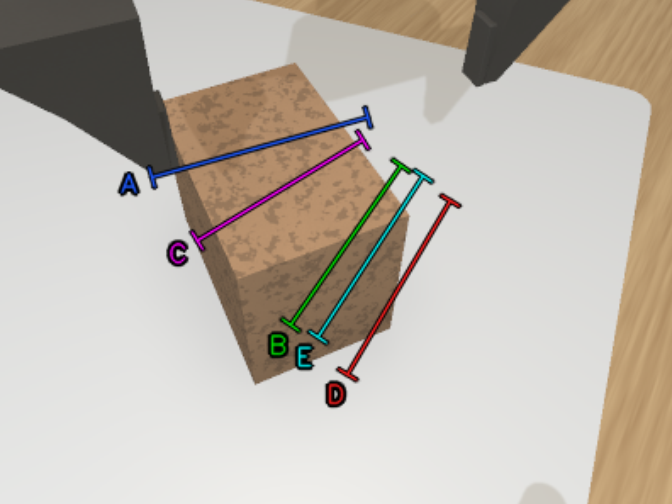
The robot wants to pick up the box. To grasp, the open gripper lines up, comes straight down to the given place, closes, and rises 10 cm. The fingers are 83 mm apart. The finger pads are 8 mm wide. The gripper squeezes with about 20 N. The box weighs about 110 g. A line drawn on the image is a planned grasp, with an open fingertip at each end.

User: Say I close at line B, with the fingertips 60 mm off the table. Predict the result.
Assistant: It slips out as the fingers close.
